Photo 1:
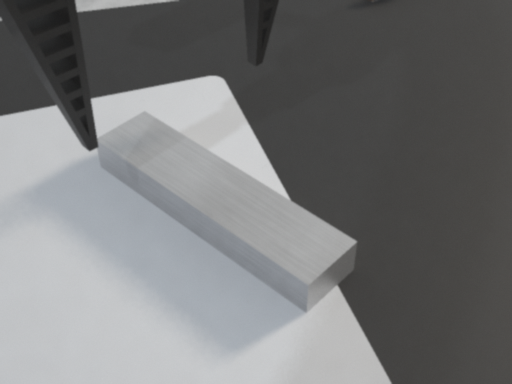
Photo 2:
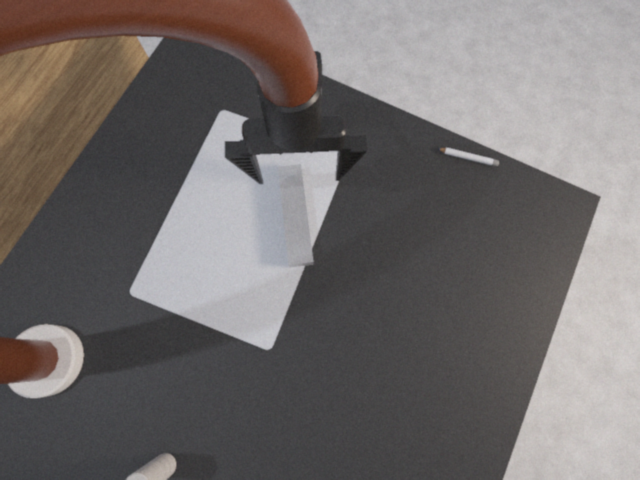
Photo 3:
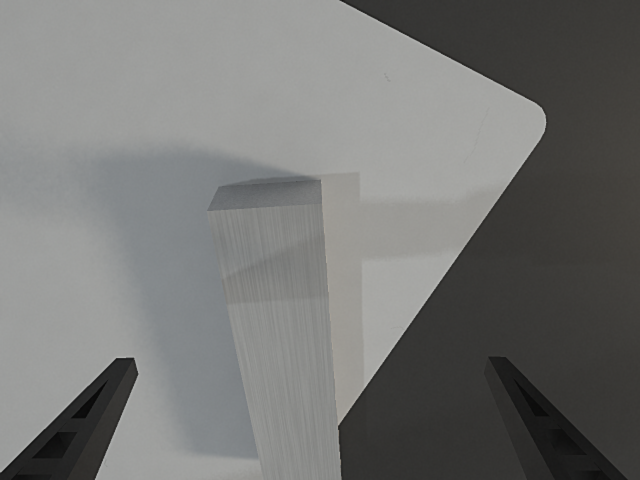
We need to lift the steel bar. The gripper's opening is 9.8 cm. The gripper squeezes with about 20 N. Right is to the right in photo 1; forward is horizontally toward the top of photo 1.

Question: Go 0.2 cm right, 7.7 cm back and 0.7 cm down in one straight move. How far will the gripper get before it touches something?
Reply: All the way
